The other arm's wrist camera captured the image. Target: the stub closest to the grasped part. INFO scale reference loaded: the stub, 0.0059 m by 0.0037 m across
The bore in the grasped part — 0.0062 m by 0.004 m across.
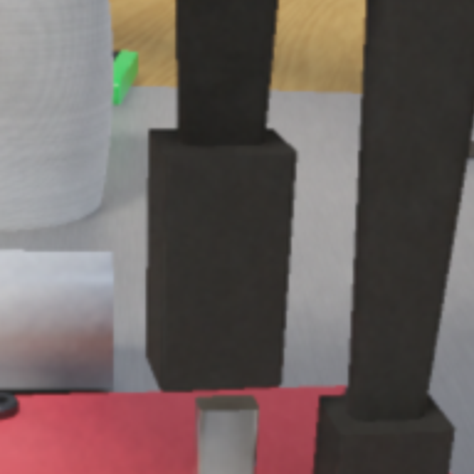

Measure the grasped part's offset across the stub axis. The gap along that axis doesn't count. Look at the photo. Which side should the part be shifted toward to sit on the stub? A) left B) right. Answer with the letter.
B
